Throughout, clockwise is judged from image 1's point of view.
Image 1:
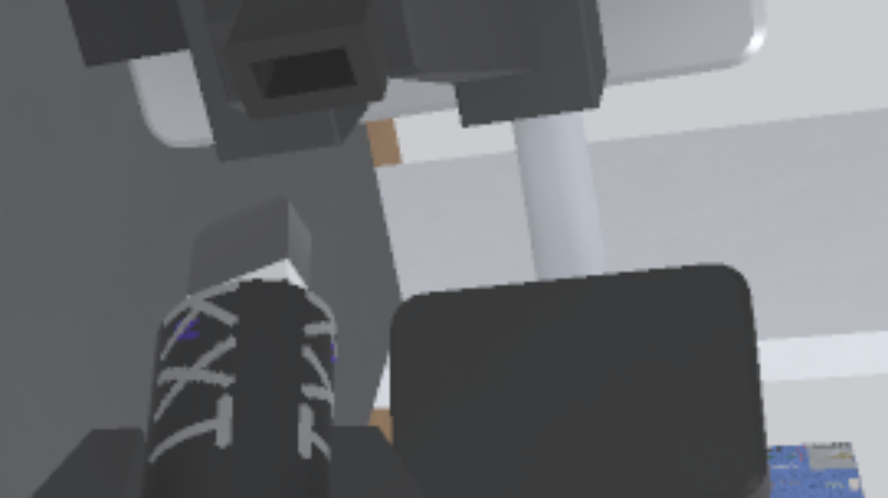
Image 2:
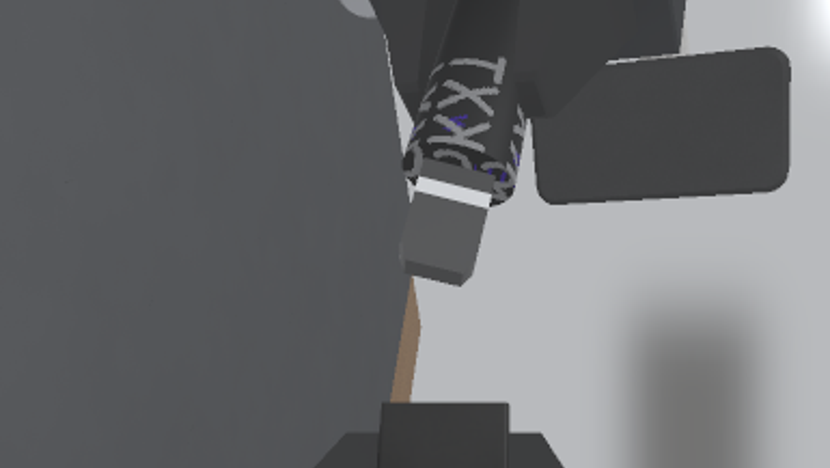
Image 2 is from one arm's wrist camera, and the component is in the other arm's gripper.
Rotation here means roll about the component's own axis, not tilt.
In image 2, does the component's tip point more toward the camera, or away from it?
toward
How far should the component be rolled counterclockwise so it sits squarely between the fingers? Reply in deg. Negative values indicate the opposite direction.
-25.7
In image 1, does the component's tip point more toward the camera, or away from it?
away
